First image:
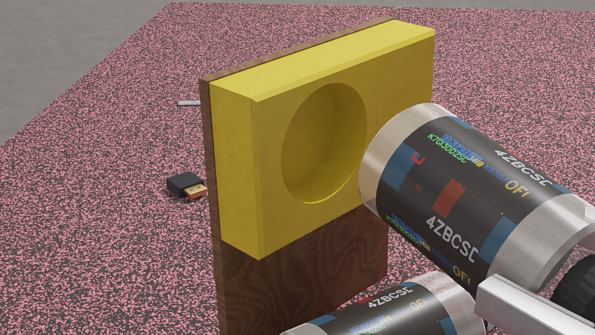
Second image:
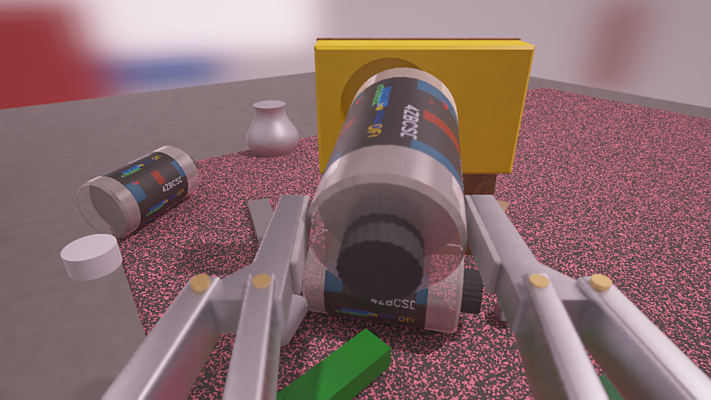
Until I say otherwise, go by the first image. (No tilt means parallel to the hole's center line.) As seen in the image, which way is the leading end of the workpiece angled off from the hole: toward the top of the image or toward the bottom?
top
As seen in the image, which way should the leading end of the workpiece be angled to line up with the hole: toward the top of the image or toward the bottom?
bottom
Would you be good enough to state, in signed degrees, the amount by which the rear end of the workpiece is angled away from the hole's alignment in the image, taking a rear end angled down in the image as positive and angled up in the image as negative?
+13°
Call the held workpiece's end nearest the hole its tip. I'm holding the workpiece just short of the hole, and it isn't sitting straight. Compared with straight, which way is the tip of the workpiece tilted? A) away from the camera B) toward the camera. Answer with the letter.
A
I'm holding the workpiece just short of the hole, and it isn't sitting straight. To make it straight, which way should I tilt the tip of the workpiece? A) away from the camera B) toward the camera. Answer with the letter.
B
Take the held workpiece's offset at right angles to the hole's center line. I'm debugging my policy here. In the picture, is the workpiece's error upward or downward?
Upward
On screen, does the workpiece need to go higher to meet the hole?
No
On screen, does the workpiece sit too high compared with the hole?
Yes
